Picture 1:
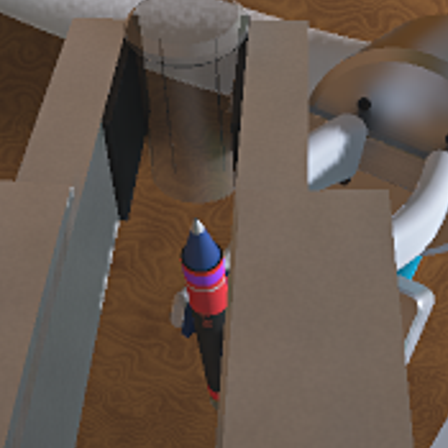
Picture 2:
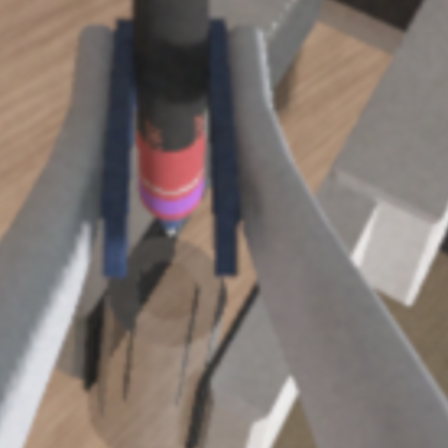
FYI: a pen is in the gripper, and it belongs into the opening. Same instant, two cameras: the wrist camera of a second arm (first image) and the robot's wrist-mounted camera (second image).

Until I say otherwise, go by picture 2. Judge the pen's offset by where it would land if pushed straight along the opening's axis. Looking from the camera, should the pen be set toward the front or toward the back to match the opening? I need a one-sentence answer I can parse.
It should be set toward the front.

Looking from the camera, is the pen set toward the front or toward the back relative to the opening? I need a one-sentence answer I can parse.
It is set toward the back.

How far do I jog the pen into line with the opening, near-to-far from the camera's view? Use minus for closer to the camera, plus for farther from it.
-2 mm

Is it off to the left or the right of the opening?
left

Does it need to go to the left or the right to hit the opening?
right

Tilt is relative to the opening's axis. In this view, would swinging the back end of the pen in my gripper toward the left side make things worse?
Yes

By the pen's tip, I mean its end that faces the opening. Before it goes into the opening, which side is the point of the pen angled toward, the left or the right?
It's angled toward the right.

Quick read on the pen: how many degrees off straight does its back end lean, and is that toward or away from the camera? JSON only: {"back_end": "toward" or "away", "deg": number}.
{"back_end": "toward", "deg": 9}

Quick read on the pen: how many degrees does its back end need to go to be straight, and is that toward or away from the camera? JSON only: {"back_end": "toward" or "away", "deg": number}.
{"back_end": "away", "deg": 9}
